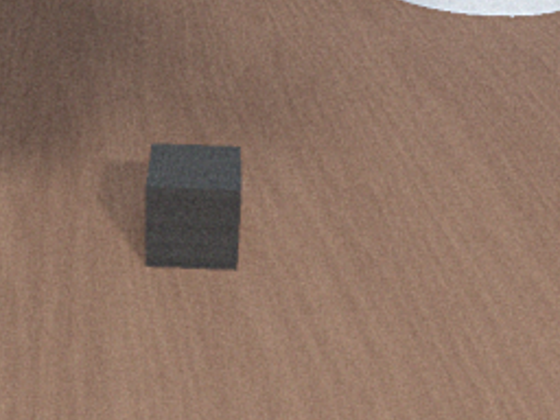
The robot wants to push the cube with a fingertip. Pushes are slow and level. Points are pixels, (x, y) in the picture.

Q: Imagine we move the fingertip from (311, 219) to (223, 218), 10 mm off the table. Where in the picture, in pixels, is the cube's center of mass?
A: (193, 205)

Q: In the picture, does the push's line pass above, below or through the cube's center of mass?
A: Below it

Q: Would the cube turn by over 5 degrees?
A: Yes
